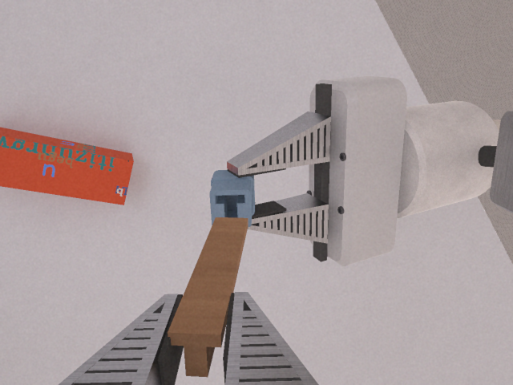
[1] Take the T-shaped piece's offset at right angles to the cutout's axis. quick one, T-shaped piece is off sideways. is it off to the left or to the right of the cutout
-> to the right
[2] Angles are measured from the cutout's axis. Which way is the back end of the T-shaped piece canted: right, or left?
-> It's canted left.
